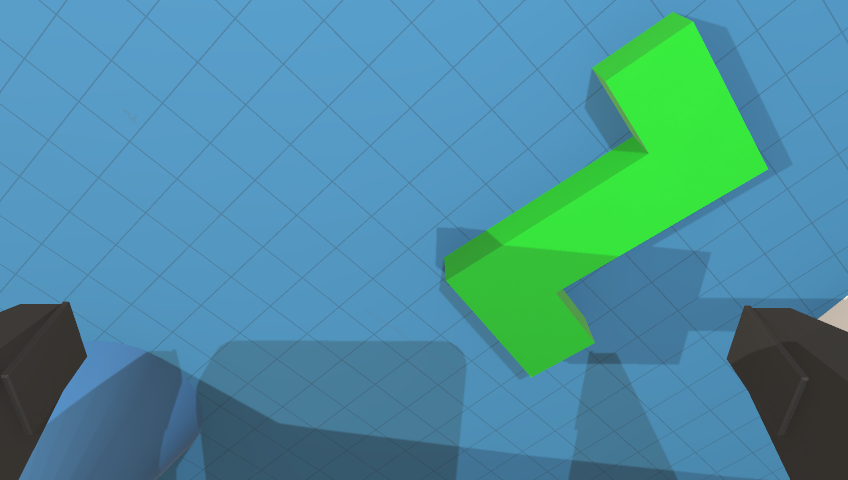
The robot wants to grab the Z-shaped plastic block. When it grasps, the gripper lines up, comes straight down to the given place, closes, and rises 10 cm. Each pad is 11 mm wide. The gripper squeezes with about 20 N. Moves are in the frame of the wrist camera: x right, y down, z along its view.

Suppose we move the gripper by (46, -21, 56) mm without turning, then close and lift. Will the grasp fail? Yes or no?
No

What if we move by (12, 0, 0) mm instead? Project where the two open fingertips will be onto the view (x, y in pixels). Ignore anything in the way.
(153, 329) and (807, 332)
